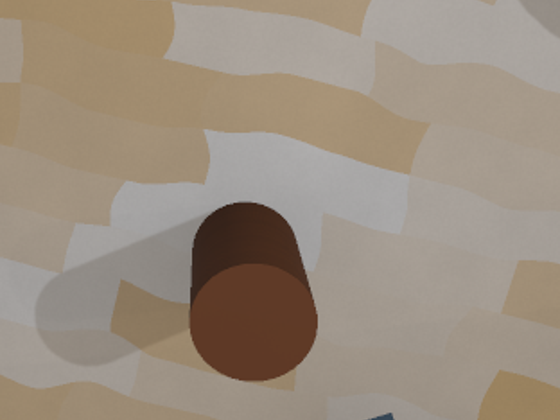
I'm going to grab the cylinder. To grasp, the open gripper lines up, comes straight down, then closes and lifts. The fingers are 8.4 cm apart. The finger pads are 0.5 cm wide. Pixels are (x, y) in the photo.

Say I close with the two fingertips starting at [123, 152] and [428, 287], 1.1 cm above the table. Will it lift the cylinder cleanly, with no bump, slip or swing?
No.
